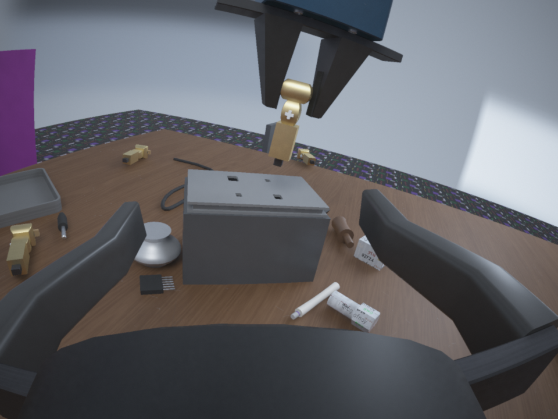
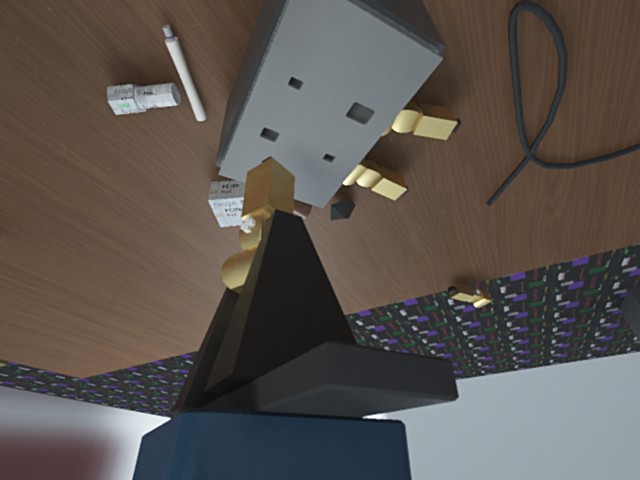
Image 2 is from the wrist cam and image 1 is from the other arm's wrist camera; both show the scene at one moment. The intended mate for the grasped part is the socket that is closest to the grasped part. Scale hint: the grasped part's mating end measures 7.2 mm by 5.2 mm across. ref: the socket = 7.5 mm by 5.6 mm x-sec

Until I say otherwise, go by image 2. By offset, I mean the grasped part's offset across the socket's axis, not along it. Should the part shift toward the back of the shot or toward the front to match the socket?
Toward the back
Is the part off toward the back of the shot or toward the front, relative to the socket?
Toward the front
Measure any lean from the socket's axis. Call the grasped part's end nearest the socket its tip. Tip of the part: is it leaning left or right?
Right.
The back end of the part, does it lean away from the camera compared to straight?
Yes
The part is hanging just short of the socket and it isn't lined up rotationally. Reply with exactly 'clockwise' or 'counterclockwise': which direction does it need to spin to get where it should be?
counterclockwise
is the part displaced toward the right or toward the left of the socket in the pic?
toward the right
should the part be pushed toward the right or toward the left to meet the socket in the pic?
toward the left
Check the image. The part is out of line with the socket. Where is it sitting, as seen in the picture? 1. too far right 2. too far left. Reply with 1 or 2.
1
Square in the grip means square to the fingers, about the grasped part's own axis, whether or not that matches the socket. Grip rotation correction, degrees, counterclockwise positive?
+25°
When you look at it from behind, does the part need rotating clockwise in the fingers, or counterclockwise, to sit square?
counterclockwise
